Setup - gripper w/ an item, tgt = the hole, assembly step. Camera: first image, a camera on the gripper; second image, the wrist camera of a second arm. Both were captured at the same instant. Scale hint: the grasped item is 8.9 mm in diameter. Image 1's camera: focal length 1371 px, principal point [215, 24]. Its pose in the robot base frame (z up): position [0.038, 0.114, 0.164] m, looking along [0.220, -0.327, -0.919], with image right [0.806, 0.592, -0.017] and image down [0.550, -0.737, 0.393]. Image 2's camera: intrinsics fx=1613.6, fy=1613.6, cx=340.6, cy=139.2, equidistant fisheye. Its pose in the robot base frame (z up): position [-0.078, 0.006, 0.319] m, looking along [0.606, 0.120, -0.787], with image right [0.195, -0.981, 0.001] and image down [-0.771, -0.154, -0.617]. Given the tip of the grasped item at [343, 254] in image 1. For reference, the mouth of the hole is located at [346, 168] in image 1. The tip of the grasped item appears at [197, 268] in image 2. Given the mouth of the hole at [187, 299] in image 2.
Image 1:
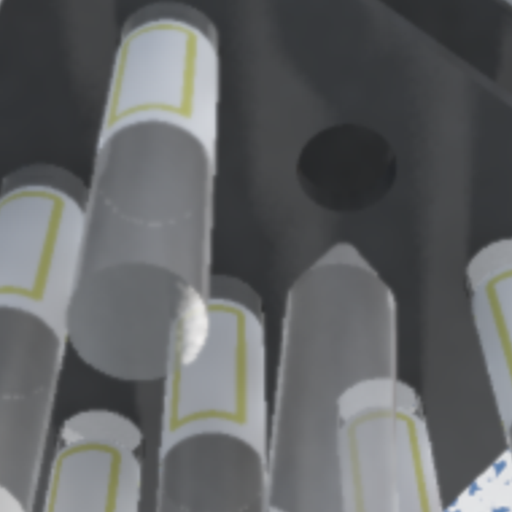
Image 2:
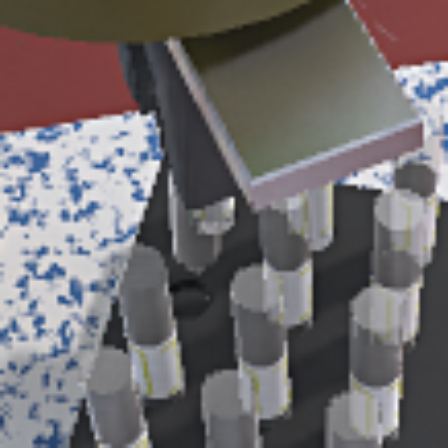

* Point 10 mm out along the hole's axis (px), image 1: [354, 224]
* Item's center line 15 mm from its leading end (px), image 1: [337, 362]
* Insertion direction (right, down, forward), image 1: [0.02, -0.39, 0.92]
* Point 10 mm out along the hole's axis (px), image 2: [183, 271]
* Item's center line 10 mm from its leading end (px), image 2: [196, 242]
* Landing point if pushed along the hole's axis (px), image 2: [201, 298]
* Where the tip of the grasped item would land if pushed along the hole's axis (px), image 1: [335, 191]
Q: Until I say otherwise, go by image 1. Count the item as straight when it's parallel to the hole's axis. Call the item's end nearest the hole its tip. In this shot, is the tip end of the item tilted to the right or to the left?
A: It's tilted to the right.
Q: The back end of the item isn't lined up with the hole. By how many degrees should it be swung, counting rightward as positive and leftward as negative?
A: +6°
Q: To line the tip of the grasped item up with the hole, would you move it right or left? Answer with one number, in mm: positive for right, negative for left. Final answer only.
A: 1.3
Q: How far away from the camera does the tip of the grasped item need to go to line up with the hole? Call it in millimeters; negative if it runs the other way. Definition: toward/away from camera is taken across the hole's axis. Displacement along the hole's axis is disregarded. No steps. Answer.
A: -2.3
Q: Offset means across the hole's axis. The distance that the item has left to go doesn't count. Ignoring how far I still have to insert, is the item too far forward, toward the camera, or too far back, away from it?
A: It's too far back.
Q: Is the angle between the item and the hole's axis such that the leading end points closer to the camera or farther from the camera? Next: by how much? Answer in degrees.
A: 0°
